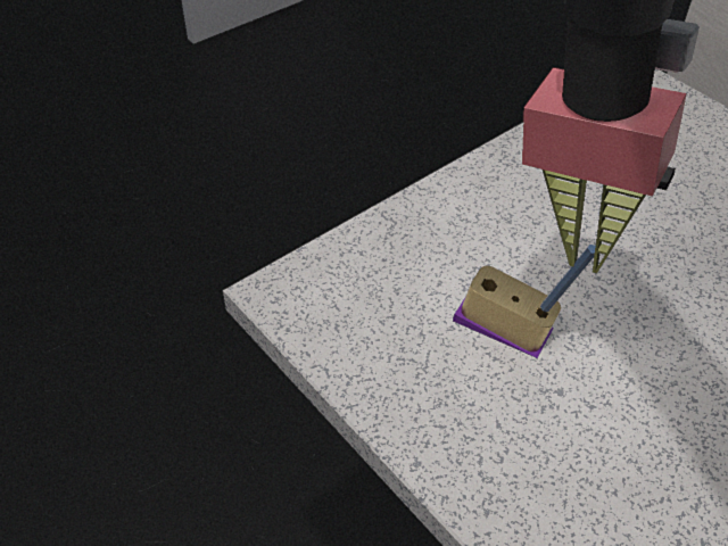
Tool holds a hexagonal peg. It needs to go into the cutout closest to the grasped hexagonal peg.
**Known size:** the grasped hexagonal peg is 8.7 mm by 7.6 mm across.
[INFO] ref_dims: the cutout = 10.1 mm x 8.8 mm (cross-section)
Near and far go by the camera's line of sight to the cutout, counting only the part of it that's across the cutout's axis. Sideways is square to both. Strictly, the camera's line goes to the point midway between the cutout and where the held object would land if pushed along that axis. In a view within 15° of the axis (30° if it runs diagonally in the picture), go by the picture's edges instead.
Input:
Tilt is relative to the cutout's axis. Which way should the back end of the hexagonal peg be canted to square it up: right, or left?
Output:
It should be canted left.
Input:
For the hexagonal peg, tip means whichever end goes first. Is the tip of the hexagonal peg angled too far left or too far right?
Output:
Too far left
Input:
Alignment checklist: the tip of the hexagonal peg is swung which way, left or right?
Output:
left
